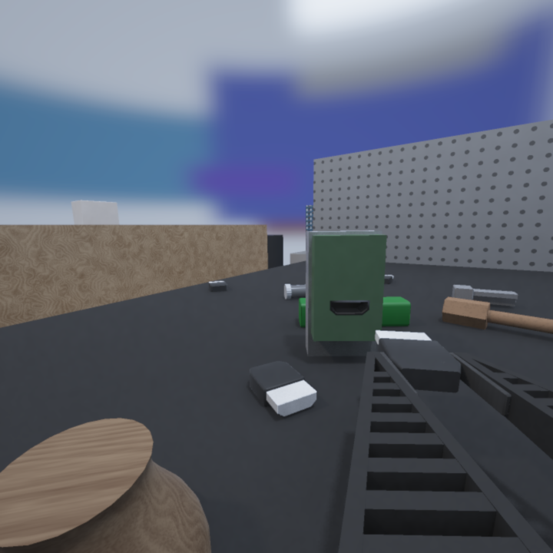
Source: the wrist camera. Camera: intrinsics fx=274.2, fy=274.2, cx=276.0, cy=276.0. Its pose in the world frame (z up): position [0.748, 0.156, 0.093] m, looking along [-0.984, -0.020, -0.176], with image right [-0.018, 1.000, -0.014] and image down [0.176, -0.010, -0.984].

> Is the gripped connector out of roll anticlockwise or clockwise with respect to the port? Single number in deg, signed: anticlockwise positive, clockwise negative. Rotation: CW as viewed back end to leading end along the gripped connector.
-1

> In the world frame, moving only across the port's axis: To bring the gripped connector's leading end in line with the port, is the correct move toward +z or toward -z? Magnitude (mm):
+z, 3.7 mm

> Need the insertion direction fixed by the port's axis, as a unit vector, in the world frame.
[-1.00, 0.00, 0.00]

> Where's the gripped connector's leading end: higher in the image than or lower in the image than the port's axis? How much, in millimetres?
lower, 3.5 mm

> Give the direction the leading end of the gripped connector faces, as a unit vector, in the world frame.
[-0.99, 0.13, 0.00]

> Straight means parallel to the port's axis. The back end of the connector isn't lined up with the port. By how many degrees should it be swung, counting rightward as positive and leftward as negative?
+7°

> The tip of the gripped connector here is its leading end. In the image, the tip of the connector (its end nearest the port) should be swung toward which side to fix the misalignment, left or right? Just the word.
left

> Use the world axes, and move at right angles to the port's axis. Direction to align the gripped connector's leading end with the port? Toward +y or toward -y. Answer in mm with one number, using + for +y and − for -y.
-14.7

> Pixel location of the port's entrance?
[349, 307]

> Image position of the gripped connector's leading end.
[398, 338]

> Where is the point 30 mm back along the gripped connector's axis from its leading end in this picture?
[420, 368]

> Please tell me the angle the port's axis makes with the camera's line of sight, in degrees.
21°

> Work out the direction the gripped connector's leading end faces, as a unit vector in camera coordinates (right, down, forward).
[0.14, -0.17, 0.97]

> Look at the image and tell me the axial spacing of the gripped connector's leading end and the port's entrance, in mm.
41.9 mm

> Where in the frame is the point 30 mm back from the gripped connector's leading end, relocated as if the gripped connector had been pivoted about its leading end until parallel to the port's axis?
[430, 368]

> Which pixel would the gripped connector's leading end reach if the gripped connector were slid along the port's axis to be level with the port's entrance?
[371, 313]
